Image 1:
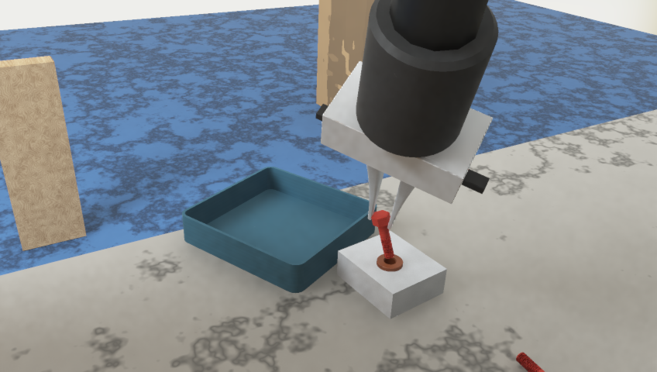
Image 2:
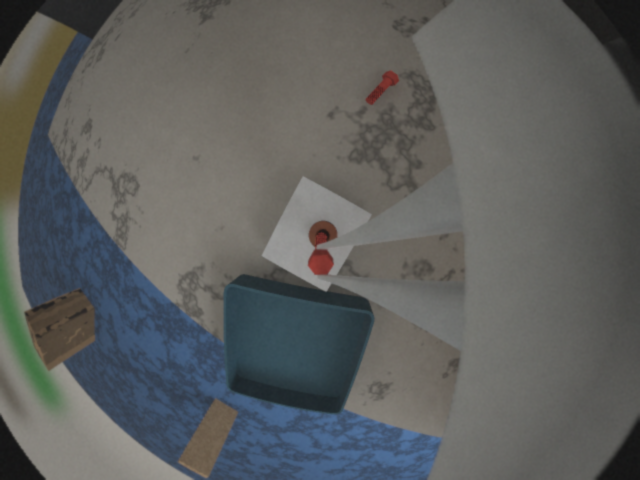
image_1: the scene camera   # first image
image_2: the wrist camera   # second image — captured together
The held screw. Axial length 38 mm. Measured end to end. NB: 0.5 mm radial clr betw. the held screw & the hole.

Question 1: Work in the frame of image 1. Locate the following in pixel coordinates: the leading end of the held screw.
(389, 256)

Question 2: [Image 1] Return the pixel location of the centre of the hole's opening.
(389, 260)

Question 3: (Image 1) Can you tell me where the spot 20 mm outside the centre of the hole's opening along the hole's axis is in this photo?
(392, 239)

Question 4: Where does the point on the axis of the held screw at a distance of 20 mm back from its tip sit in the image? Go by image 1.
(384, 234)

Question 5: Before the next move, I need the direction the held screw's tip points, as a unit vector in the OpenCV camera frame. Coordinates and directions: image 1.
[0.23, 0.89, 0.39]

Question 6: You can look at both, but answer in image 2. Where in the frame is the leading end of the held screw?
(321, 237)

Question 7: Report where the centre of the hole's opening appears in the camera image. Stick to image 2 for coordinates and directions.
(323, 235)

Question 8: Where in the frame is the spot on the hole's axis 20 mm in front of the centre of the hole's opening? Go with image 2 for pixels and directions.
(321, 239)

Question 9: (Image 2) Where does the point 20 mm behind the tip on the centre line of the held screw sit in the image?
(321, 250)

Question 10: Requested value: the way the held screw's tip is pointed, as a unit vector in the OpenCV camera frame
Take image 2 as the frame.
[0.02, -0.41, 0.91]

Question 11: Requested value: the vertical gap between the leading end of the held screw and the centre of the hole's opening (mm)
3.3

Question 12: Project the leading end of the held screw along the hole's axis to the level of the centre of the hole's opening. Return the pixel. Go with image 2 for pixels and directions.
(321, 237)

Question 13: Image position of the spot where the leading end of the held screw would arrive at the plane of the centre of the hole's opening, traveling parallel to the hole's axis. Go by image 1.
(389, 259)

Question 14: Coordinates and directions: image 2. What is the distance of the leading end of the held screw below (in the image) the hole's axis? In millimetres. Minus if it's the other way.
1.1

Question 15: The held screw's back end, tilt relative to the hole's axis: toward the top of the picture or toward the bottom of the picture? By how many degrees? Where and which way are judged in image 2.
15° down

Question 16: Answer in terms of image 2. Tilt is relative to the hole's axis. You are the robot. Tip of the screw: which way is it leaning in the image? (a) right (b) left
b

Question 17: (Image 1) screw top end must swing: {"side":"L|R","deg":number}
{"side":"R","deg":16}
